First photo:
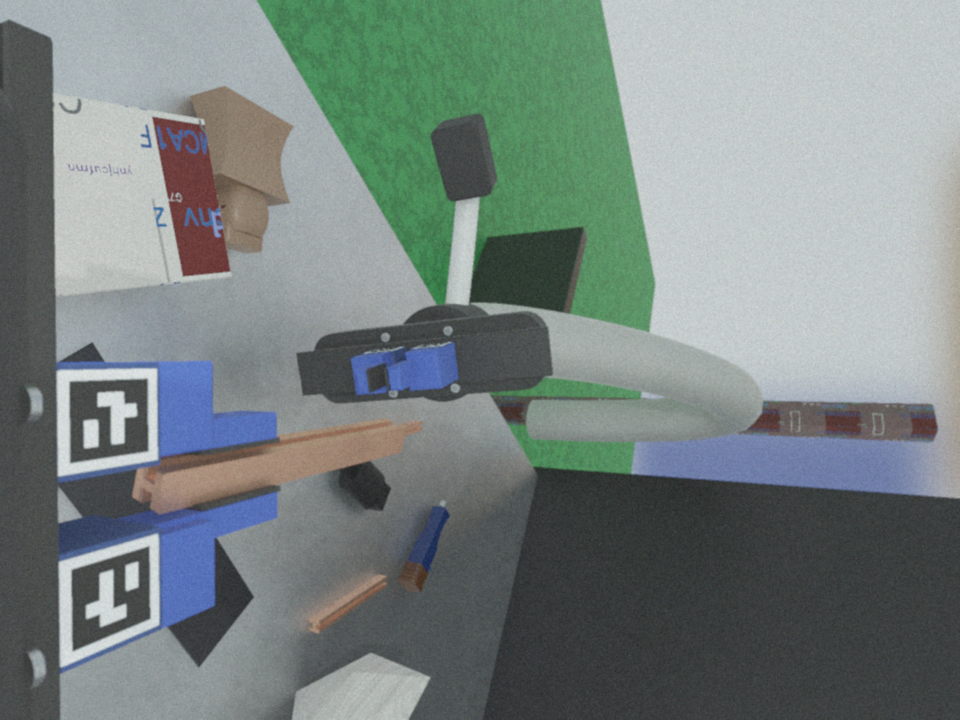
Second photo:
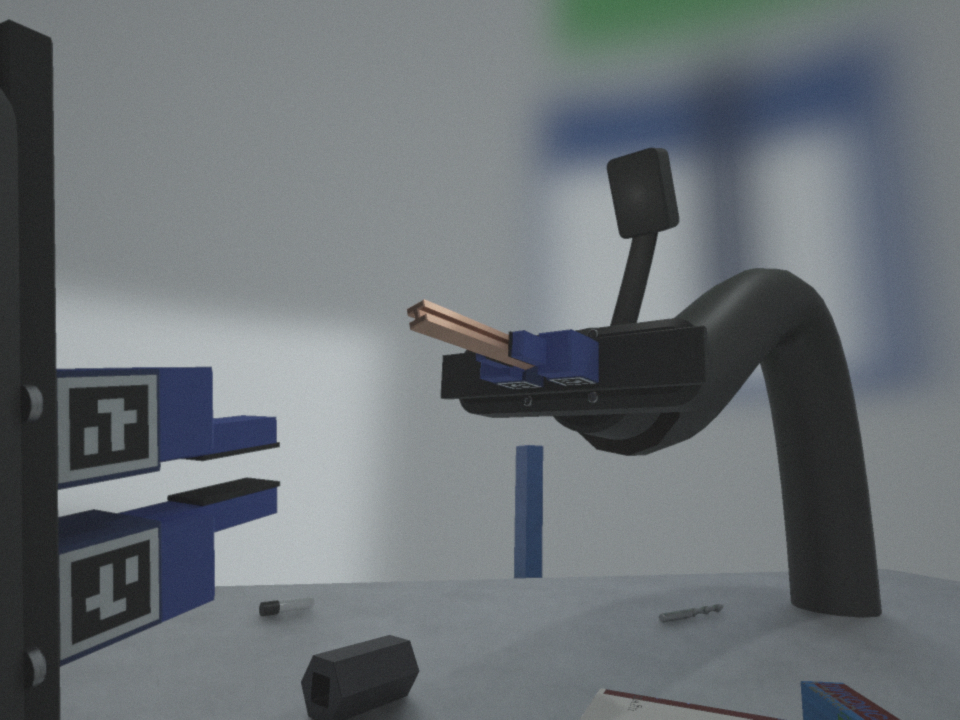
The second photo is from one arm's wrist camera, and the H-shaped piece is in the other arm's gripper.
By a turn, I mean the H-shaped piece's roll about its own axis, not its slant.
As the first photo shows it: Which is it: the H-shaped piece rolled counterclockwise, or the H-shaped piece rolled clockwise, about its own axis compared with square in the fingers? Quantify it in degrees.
Clockwise, 17°
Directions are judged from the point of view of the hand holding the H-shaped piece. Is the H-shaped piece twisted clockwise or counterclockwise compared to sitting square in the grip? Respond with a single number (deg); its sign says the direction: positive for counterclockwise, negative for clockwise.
-17
